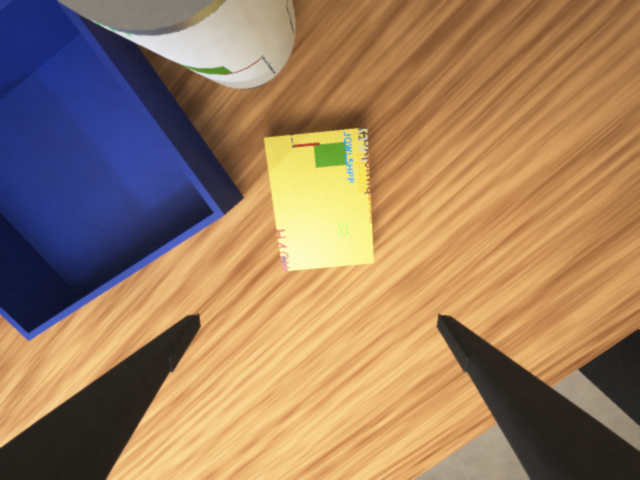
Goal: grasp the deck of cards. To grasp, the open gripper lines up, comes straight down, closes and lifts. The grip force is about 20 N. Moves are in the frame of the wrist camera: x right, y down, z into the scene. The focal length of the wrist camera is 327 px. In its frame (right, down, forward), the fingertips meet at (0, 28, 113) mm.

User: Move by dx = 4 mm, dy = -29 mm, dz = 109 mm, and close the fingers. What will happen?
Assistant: It's held firmly, and lifts cleanly.

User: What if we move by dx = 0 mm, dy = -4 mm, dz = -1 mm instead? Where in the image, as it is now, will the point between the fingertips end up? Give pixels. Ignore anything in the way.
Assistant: (318, 308)

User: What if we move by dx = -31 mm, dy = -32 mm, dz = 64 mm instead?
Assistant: (262, 232)

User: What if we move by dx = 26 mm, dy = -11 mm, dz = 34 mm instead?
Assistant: (376, 277)

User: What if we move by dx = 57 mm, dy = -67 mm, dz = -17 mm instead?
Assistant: (510, 107)

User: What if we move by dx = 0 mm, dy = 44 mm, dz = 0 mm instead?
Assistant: (318, 447)

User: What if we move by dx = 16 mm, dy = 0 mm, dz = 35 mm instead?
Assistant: (353, 301)

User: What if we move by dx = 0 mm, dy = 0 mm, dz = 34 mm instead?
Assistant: (319, 301)

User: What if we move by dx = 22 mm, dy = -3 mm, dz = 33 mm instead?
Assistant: (368, 294)
